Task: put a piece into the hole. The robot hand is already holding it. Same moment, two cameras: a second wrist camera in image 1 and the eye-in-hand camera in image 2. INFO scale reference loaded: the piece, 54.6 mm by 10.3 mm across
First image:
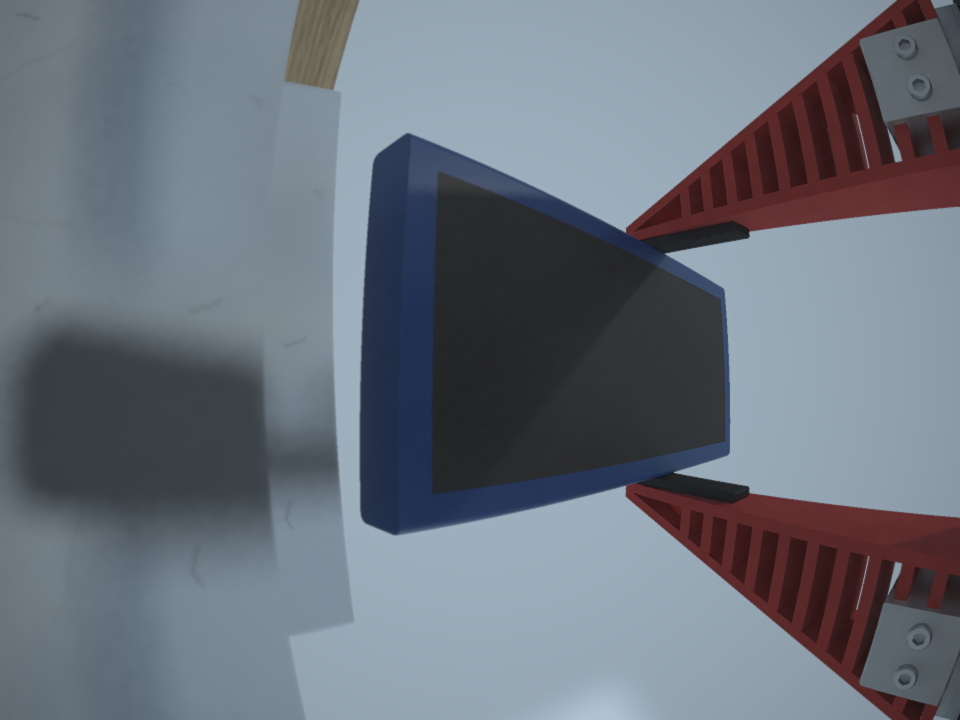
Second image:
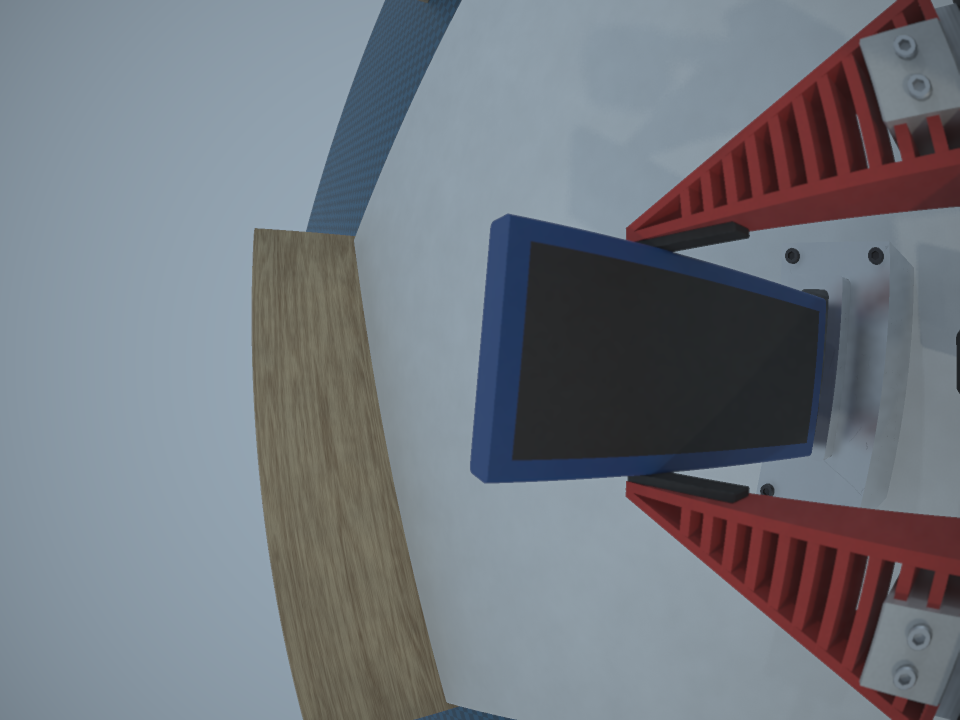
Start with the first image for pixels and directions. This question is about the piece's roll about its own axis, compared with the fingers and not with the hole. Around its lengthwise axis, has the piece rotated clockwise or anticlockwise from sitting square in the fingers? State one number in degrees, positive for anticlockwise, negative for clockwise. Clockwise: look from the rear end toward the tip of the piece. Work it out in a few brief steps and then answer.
Across its tip, its midline runs from (378, 529) to (391, 143)
Square in the fingers, that would run from (372, 526) to (397, 138)
So it's rolled about 4° clockwise
Answer: -4
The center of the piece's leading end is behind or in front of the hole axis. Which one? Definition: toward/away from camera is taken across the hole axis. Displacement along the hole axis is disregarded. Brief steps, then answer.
The first image: tip at (380, 324), hole at (309, 351)
The second image: tip at (809, 376), hole at (809, 366)
Let g be the gap along the axis, d the offset away from the first image's camera, and s the offset downward in the first image
s ≈ -3.8 mm
In the first image it looks 9.4 mm out along the axis: 0.97 g - 0.23 d - 0.01 s = 9.4
In the second image it looks -0.1 mm out along the axis: 0.36 g + 0.93 d + 0.04 s = -0.1
Solving: g = 8.9 mm, d = -3.4 mm
Answer: In front
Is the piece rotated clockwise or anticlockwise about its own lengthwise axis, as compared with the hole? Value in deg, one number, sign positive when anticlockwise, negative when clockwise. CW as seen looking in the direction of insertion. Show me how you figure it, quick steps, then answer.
Across its tip, its midline runs from (378, 529) to (391, 143)
Matched to the hole, that would run from (383, 531) to (387, 146)
So it's rolled about 2° anticlockwise
Answer: 2
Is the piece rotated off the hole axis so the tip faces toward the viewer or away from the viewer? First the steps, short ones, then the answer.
Tip at (380, 324)
50 mm back along its center line: (595, 353)
If it were straight, that would be at (627, 337)
The difference has a component of 28.5 px away from the viewer
At about 3.76 px/mm, that's 28.5 / 3.76 = 7.6 mm
Its rear end leans asin(7.6 / 50) = 9° that way, so its tip points toward the viewer
Answer: Toward
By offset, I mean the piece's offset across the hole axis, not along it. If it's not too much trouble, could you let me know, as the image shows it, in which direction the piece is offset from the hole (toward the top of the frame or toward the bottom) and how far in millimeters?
Toward the top of the frame, 3.8 mm
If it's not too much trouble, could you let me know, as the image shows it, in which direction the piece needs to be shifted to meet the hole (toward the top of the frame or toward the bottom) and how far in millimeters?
Toward the bottom of the frame, 3.8 mm
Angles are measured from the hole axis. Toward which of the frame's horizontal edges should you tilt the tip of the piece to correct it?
Toward the bottom edge
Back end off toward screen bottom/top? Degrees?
Toward screen bottom, 4°
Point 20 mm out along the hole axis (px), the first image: (440, 353)
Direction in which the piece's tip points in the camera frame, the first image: [-0.74, -0.07, -0.67]
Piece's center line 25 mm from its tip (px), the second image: (771, 373)
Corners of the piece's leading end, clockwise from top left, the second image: (802, 299), (826, 298), (811, 456), (788, 451)
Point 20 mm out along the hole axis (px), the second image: (788, 366)
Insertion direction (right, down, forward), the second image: [0.86, 0.01, 0.50]
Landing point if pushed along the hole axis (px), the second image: (817, 376)
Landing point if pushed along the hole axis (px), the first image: (316, 321)
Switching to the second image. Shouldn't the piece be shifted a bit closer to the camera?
No
